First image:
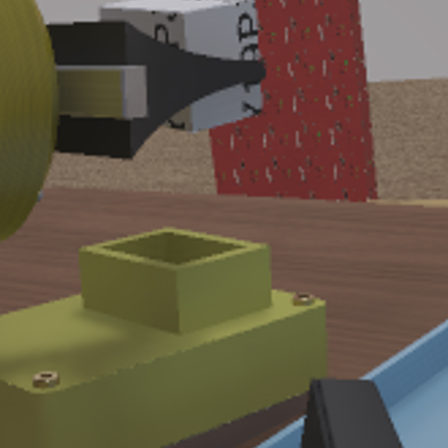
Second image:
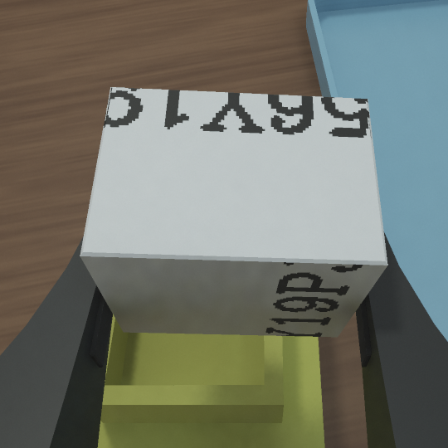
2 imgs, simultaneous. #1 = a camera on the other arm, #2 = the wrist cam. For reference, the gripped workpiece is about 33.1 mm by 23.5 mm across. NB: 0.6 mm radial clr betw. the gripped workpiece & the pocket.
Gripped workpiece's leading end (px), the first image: (184, 115)
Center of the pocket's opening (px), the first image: (171, 247)
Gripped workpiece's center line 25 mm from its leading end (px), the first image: (176, 18)
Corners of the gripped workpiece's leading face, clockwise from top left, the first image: (109, 117), (177, 99), (262, 113), (192, 133)
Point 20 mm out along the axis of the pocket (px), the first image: (167, 174)
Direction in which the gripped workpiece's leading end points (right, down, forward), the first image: [0.08, 0.93, 0.35]
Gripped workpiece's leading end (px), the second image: (233, 265)
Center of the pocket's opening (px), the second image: (188, 330)
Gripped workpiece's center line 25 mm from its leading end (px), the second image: (237, 186)
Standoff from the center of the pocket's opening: 36.6 mm
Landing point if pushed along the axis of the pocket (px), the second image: (242, 342)
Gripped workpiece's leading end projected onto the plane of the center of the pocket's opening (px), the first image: (193, 255)
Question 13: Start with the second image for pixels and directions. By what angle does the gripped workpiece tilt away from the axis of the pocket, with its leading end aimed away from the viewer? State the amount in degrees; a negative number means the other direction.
6
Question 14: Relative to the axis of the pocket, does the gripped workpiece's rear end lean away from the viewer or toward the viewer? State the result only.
Toward
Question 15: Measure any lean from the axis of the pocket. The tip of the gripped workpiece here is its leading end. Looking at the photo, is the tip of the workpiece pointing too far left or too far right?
It's pointing too far left.
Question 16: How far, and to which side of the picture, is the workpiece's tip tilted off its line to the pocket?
3° to the left
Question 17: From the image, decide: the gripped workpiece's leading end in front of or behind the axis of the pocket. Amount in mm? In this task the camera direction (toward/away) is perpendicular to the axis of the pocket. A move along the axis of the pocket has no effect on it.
In front, 6.1 mm
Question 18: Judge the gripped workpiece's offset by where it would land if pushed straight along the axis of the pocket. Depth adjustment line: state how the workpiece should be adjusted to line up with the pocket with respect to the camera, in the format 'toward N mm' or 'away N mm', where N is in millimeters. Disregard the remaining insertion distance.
away 6.1 mm
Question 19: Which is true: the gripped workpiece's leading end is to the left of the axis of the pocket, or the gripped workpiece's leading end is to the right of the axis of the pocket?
Right
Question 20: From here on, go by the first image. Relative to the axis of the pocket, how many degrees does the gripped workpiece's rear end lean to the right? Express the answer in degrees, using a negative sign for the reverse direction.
-1
